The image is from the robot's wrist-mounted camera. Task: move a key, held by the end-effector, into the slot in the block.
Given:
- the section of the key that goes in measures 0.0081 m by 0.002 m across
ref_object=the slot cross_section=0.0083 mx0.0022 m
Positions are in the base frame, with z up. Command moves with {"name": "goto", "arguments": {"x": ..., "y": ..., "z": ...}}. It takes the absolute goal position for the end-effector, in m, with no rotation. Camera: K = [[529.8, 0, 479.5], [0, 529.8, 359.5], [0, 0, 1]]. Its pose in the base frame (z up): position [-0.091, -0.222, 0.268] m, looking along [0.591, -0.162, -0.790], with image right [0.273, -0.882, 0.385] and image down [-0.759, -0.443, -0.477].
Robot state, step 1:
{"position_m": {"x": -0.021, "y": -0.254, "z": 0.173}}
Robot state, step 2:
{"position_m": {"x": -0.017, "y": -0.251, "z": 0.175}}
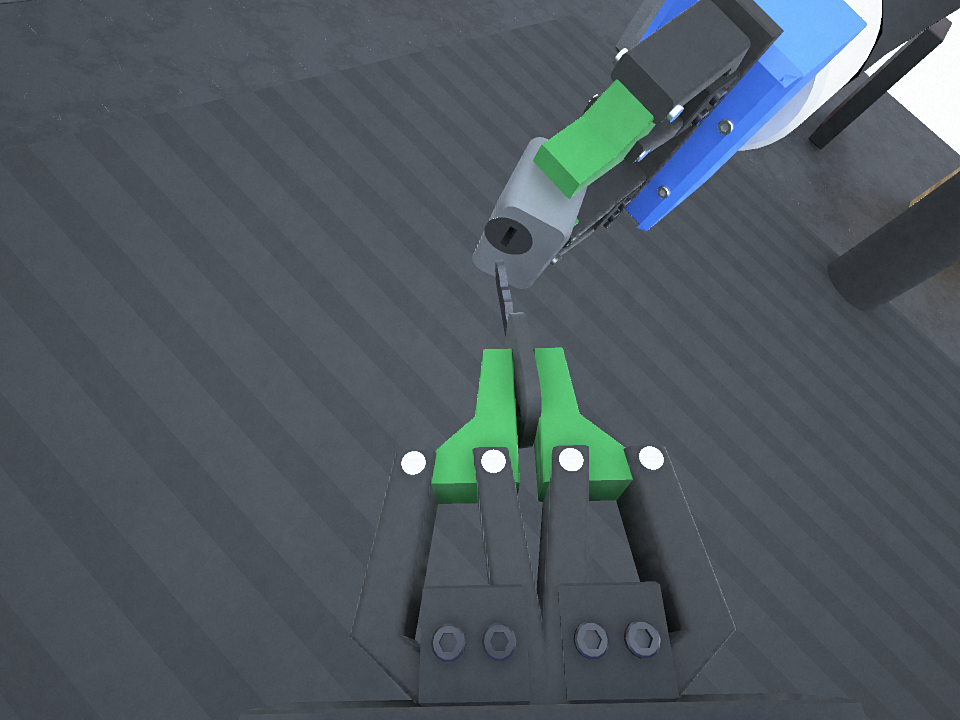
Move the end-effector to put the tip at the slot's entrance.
{"name": "goto", "arguments": {"x": -0.005, "y": -0.251, "z": 0.175}}
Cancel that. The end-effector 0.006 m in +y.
{"name": "goto", "arguments": {"x": -0.017, "y": -0.245, "z": 0.175}}
